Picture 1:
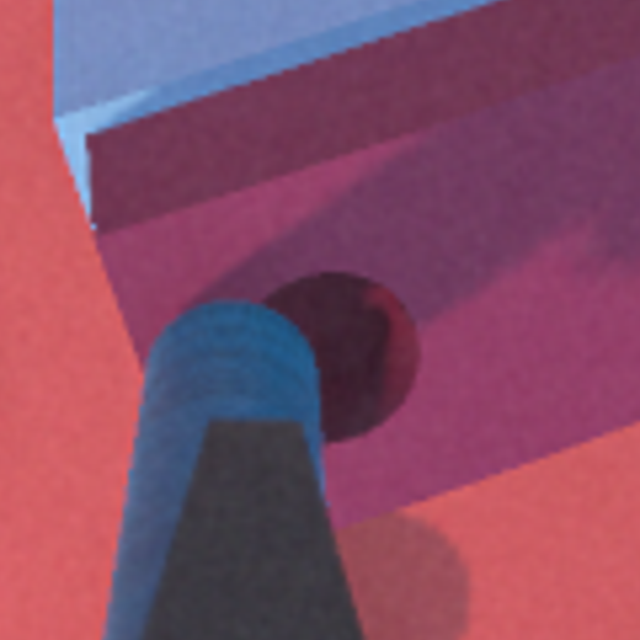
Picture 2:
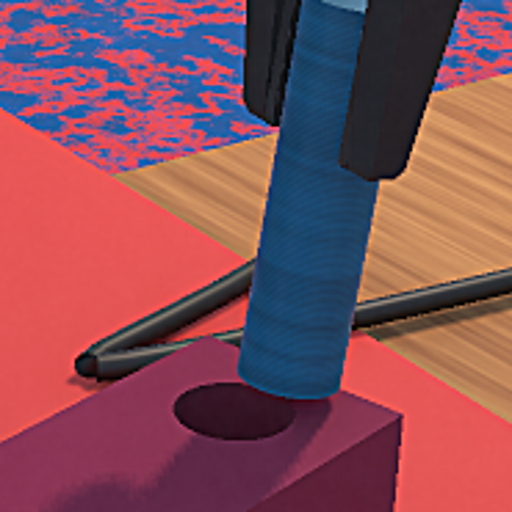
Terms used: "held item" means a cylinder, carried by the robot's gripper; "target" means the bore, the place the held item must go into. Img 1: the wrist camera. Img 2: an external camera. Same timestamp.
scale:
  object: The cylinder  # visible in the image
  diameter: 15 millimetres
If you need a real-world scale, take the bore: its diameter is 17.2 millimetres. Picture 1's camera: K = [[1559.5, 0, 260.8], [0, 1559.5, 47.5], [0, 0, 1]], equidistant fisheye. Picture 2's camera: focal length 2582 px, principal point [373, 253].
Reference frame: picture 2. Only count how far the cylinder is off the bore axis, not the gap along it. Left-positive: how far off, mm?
-7.4 mm

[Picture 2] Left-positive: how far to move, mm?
7.4 mm

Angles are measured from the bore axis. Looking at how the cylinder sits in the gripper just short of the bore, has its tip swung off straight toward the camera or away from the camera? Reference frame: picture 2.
Its tip has swung 4.8° toward the camera.

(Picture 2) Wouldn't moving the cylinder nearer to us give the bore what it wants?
Yes

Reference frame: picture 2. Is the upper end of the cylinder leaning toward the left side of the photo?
No

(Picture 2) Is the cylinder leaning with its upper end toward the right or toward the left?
Its upper end is leaning toward the right.

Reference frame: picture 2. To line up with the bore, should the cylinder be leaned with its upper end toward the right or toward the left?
Its upper end should be leaned toward the left.
